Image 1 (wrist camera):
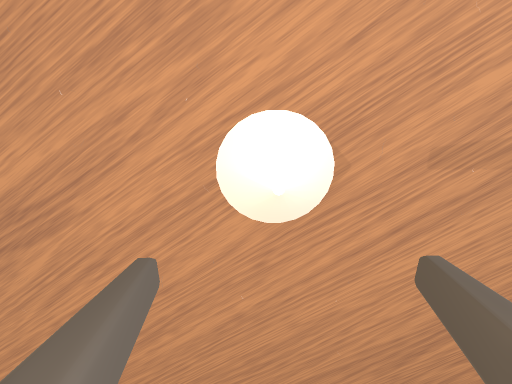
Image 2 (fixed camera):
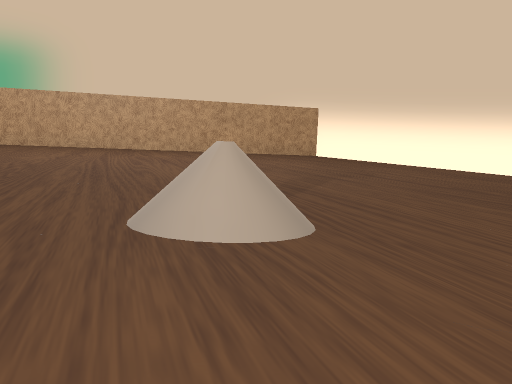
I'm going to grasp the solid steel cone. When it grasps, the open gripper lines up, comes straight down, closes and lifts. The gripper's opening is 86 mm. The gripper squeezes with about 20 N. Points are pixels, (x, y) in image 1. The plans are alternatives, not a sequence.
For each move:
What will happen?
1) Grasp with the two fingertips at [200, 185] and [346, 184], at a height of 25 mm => It slips out of the fingers as they lift.
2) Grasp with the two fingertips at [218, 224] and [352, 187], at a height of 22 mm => It slips out as the fingers close.
